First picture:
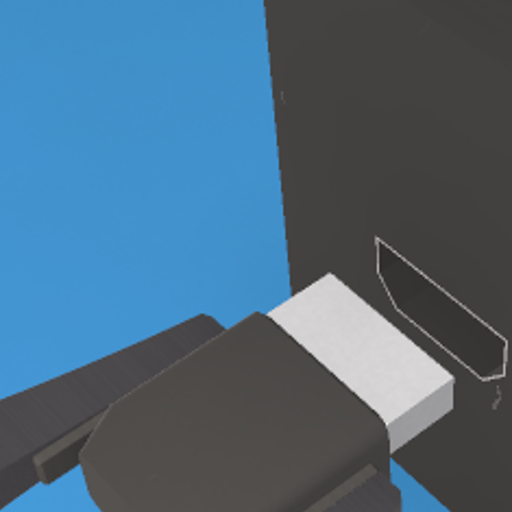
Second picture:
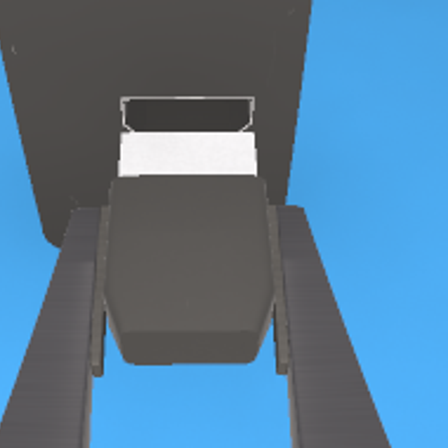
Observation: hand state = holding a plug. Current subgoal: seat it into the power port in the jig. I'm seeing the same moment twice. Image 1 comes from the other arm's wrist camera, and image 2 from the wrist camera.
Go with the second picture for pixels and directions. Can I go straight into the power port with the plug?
Yes. It's lined up and straight, so slide it straight in.
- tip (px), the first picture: (392, 348)
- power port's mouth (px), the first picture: (439, 316)
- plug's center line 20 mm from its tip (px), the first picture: (255, 442)
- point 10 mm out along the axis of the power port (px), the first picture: (375, 360)
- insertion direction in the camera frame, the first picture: [0.75, -0.51, 0.42]
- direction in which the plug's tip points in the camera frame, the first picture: [0.76, -0.51, 0.41]
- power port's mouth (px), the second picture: (187, 119)
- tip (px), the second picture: (187, 150)
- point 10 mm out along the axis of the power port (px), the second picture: (188, 162)
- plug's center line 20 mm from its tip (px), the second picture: (188, 250)
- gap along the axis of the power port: 7 mm
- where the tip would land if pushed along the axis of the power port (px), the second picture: (187, 119)
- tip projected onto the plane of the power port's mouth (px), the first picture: (439, 316)
